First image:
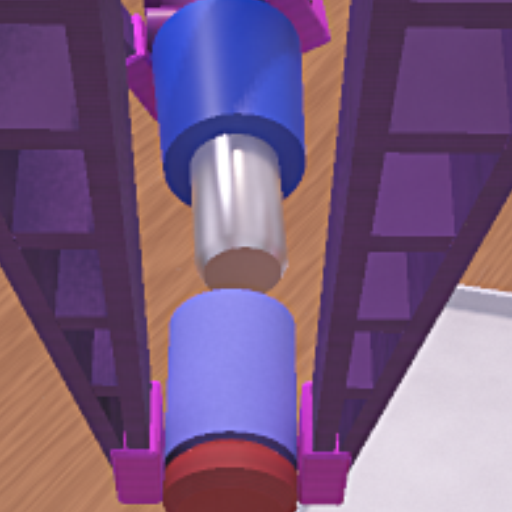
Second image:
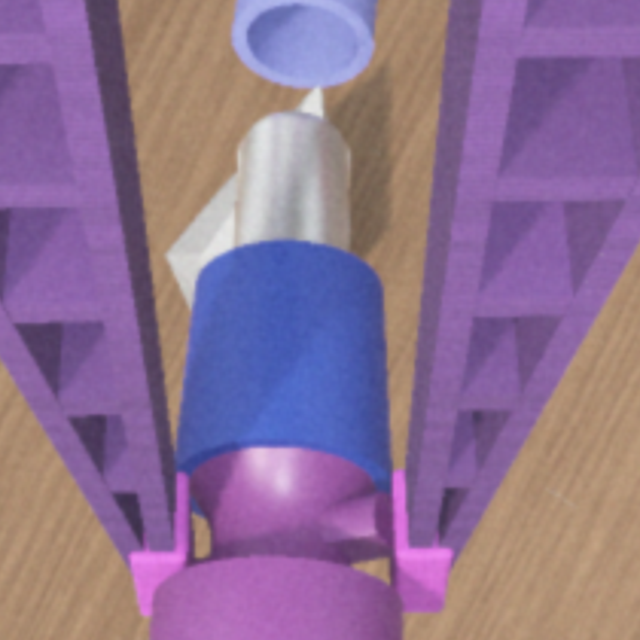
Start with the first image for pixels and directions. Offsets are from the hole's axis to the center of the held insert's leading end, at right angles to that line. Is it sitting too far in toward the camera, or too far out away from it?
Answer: Too far out away from it
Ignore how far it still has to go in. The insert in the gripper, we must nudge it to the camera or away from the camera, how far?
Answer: To the camera, 3.1 mm.
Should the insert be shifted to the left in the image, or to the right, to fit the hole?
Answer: It should be shifted to the left.
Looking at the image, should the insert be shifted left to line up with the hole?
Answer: Yes
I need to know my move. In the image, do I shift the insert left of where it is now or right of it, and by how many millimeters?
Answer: Left of it, 1.4 mm
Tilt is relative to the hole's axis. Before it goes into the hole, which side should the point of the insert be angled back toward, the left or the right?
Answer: It should be angled back toward the left.
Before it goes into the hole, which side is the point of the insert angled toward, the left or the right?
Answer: It's angled toward the right.
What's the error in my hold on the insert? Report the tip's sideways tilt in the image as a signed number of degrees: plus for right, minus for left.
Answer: 3°
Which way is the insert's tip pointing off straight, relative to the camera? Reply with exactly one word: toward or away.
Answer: toward
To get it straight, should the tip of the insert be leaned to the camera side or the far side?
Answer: Lean it 2° to the far side.
